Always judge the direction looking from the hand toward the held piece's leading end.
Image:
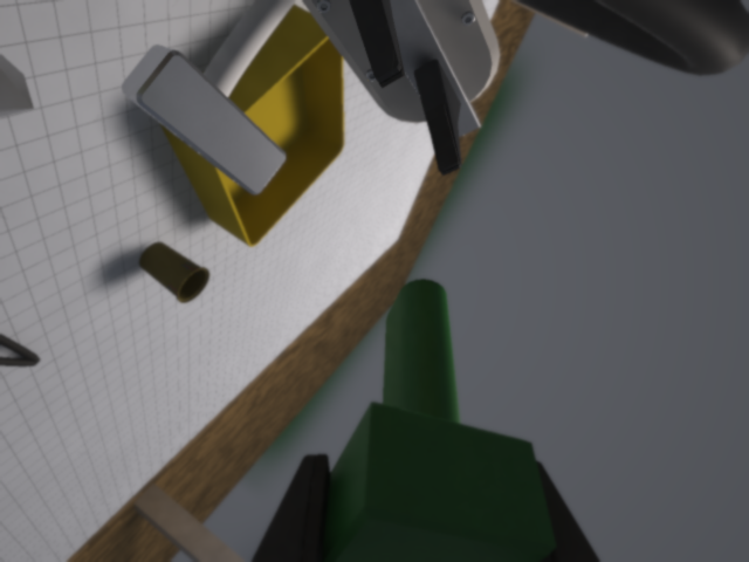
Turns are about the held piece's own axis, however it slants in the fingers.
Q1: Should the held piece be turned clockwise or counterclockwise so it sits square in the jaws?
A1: Counterclockwise
